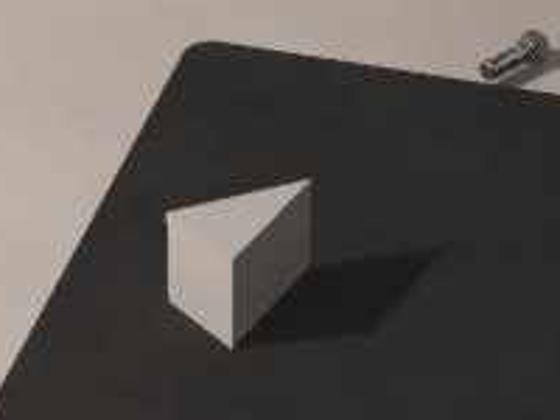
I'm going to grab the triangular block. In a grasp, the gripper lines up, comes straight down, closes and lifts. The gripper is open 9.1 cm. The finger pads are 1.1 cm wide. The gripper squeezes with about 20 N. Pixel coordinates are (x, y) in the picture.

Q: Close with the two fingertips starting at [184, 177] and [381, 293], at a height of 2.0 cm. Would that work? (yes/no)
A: yes
